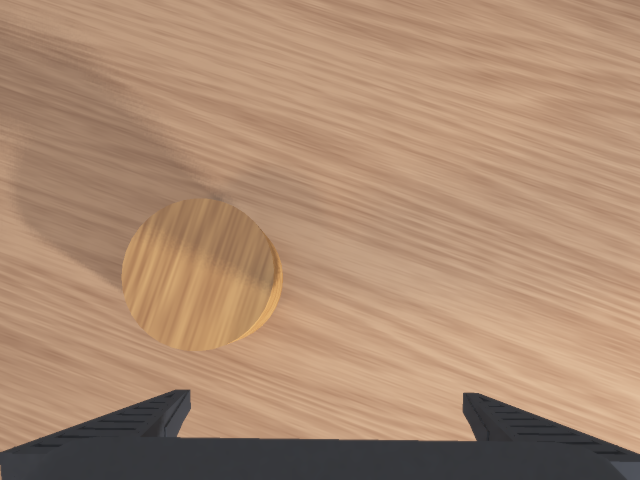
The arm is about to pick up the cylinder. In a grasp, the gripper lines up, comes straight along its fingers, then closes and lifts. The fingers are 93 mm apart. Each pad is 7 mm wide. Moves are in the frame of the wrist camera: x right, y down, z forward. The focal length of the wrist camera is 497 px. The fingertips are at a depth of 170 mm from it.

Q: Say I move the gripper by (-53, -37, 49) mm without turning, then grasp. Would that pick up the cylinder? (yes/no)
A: yes
